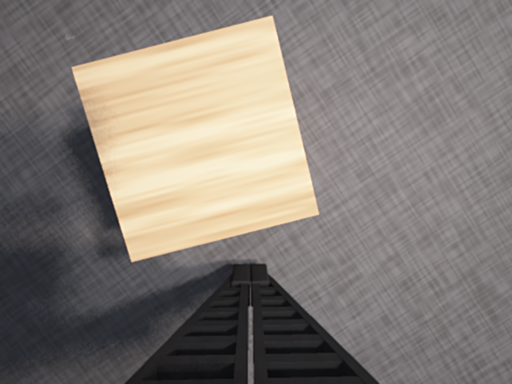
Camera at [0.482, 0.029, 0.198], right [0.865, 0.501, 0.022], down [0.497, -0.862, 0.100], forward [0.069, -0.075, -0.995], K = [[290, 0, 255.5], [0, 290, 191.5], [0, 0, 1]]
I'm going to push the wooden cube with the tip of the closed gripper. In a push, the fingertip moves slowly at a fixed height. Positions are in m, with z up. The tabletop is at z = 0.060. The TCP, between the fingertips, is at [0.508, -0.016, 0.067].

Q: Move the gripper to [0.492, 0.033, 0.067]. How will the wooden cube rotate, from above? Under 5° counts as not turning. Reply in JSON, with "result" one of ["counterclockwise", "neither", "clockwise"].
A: {"result": "counterclockwise"}

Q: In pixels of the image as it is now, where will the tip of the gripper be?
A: [272, 165]

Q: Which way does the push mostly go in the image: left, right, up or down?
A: up

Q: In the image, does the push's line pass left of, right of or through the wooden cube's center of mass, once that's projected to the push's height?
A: Right of it
